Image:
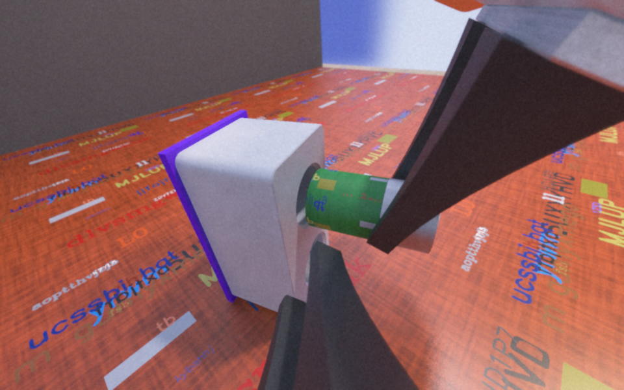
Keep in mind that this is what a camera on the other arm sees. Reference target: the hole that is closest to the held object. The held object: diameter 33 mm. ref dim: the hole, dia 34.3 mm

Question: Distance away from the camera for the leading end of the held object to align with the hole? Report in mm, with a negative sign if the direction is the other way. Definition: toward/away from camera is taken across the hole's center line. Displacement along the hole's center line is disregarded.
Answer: 0.0

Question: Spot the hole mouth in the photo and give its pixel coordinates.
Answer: (311, 196)

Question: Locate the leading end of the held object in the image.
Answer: (316, 197)

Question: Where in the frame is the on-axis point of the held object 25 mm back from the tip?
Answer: (360, 205)

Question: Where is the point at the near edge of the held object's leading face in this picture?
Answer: (306, 195)

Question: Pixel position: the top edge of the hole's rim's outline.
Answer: (316, 166)

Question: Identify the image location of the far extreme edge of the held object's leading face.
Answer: (325, 198)

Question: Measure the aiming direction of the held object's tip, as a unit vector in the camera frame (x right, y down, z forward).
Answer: [-0.92, -0.17, 0.35]

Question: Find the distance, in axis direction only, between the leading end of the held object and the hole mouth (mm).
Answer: 3.5

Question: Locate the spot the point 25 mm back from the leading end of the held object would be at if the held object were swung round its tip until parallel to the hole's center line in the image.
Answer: (360, 205)

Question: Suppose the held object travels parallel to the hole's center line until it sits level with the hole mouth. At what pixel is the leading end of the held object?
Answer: (311, 196)
